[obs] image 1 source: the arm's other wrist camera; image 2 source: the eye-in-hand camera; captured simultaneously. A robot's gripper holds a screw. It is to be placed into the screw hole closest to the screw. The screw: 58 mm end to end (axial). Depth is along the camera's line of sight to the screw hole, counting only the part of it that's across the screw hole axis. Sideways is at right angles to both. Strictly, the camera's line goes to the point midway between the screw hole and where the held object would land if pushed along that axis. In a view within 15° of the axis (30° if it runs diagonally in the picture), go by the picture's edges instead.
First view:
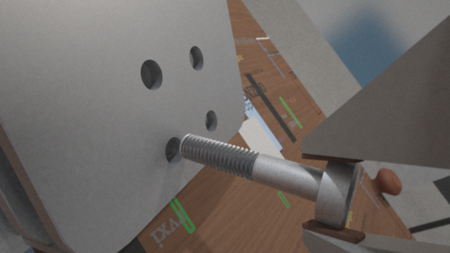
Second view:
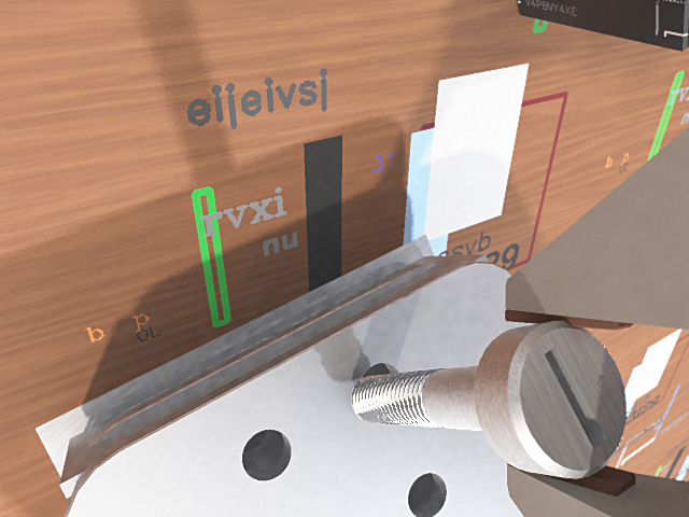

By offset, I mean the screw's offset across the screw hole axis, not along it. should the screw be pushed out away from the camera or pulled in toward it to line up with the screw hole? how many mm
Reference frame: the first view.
pulled in toward the camera, 4 mm

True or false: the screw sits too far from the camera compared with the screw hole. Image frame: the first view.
True

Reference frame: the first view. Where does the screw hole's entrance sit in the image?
(174, 150)

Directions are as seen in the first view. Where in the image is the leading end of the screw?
(187, 145)

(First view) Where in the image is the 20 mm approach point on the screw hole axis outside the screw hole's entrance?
(221, 152)

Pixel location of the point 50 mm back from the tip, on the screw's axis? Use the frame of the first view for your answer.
(321, 186)

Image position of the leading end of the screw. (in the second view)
(370, 398)

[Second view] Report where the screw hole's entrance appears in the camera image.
(381, 386)

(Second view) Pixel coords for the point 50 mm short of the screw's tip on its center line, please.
(528, 397)

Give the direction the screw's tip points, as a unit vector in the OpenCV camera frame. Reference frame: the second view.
[-0.39, 0.23, 0.89]

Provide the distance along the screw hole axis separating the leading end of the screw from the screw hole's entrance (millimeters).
3 mm

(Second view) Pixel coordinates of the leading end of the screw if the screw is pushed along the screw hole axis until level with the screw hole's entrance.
(365, 396)

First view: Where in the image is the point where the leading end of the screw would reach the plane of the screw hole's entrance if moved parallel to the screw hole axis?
(181, 145)

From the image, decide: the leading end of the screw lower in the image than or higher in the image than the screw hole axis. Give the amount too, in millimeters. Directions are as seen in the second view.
lower, 3 mm
